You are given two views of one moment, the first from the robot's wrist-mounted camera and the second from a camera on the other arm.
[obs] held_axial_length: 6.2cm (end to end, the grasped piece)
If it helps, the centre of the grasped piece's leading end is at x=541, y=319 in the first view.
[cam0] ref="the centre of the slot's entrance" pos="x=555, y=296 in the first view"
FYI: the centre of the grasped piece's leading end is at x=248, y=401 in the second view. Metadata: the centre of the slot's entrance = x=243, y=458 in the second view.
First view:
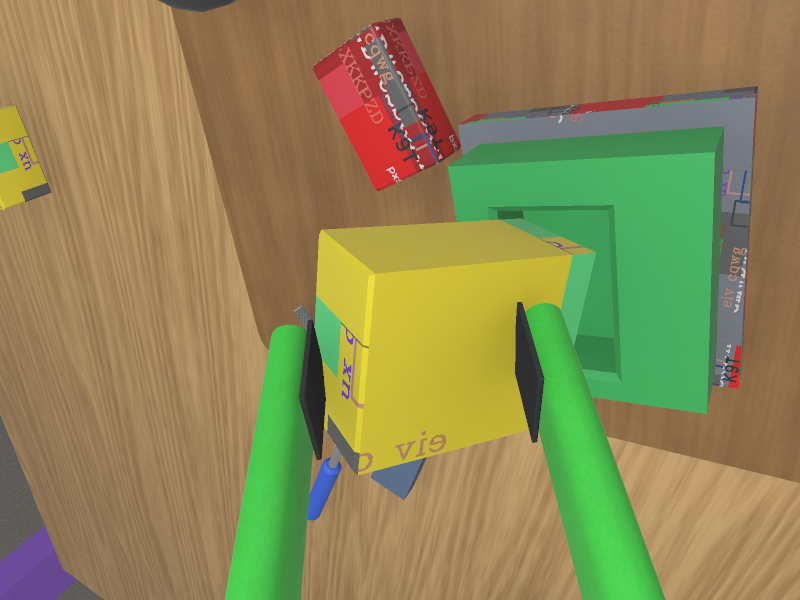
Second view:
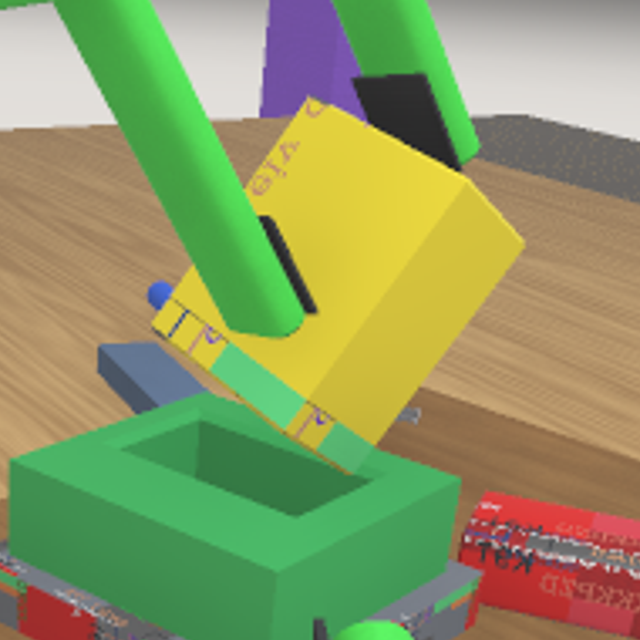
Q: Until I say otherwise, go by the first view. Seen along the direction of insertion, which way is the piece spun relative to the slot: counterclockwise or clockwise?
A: It's spun clockwise.
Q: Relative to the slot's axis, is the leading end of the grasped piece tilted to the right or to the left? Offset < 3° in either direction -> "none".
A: Right
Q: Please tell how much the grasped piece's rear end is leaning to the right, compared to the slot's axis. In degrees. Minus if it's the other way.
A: -35
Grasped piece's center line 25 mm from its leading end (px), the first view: x=466, y=330
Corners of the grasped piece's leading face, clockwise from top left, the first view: x=525, y=222, x=595, y=254, x=556, y=417, x=498, y=370
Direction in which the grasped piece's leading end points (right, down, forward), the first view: [0.88, -0.11, 0.47]
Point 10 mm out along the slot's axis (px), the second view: x=247, y=416
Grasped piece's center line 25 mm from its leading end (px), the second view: x=315, y=308
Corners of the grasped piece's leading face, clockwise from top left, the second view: x=153, y=331, x=219, y=374, x=345, y=474, x=281, y=433
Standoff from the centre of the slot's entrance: 13.5 mm
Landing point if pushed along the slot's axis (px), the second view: x=243, y=457
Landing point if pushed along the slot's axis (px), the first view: x=555, y=296
